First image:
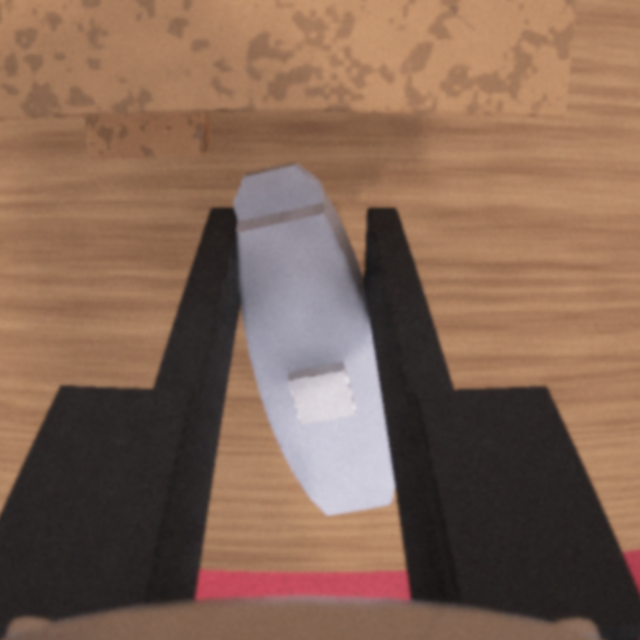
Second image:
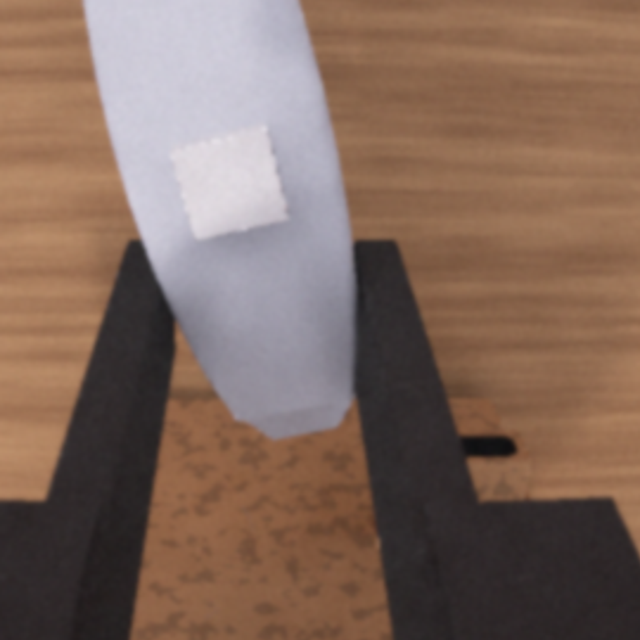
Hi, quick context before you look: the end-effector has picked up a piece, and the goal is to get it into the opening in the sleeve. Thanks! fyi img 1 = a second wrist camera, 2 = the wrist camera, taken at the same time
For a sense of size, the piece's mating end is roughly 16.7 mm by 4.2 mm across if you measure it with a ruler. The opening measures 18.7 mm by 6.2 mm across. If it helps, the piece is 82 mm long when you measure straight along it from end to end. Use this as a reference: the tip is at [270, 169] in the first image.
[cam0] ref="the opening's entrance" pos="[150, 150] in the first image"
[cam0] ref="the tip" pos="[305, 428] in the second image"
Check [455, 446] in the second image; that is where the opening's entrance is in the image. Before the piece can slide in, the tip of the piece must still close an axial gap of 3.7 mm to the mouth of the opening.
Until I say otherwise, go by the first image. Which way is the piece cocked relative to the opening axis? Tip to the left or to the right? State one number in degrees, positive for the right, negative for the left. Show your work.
Tip at [270, 169]
50 mm back along its center line: [329, 386]
If it were straight, that would be at [275, 391]
The difference has a component of 53.0 px to the right
At about 4.63 px/mm, that's 53.0 / 4.63 = 11.4 mm
Its tail end leans asin(11.4 / 50) = 13° that way, so its tip points to the left
Final answer: -13

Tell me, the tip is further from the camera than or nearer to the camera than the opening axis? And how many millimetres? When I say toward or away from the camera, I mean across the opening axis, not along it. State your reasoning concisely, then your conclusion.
The first image: tip at [270, 169], opening at [150, 150]
The second image: tip at [305, 428], opening at [455, 446]
Let g be the gap along the axis, d the offset away from the first image's camera, and s the offset to the right in the first image
s ≈ 21.9 mm
In the first image it looks 5.1 mm out along the axis: 0.96 g - 0.28 d + 0.02 s = 5.1
In the second image it looks 0.0 mm out along the axis: 0.84 g + 0.54 d - 0.05 s = 0.0
Solving: g = 3.7 mm, d = -3.8 mm
Final answer: 3.8 mm nearer

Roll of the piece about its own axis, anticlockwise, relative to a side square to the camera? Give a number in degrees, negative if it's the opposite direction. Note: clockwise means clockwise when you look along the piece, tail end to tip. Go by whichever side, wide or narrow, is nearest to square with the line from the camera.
+7

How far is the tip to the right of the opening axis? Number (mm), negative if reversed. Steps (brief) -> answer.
Tip at [270, 169], opening at [150, 150]
Gap along the axis ≈ 3.7 mm
Pushed straight in, it lands at [270, 149]
Its miss has a component of 119.7 px to the right
Scale that way ≈ 5.48 px/mm
Offset = 119.7 / 5.48 = 21.8 mm
Final answer: +21.8
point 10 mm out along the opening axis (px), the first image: [154, 201]
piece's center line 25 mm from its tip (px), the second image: [264, 271]
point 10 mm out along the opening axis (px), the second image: [461, 387]
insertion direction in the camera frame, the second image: [0.00, 0.90, 0.43]
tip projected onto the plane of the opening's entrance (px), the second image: [304, 450]

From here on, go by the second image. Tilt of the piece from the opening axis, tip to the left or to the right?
right

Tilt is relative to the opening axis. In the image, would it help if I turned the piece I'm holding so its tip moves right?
No
